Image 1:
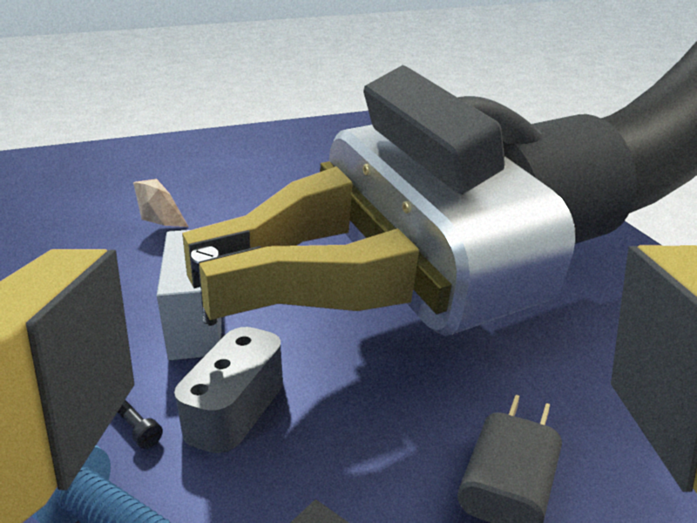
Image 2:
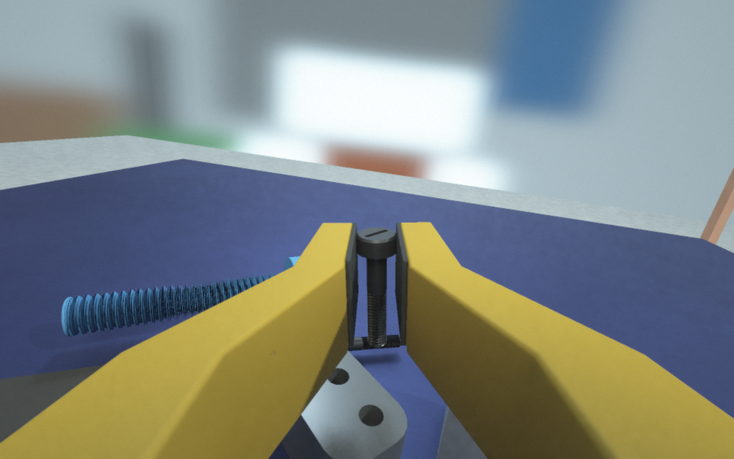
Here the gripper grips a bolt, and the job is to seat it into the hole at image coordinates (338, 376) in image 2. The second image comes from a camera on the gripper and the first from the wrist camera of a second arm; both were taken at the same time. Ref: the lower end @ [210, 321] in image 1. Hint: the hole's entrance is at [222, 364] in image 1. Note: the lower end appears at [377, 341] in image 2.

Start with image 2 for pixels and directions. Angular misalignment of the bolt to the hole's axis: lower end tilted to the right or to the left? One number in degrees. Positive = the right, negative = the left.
7
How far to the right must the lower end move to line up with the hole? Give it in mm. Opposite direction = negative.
-10.9
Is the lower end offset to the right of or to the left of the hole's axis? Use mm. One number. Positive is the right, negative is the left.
10.9
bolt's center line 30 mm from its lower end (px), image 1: [205, 265]
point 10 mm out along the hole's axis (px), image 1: [220, 345]
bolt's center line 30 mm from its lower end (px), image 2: [376, 252]
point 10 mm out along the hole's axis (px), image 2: [340, 351]
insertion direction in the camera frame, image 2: [-0.11, 0.94, 0.34]
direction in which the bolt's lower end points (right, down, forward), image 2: [0.02, 0.94, 0.34]
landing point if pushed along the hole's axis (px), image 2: [371, 380]
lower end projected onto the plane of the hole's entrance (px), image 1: [214, 349]
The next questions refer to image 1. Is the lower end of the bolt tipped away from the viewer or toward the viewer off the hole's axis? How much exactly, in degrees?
away, 7°
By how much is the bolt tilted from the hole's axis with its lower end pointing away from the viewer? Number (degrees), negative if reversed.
7
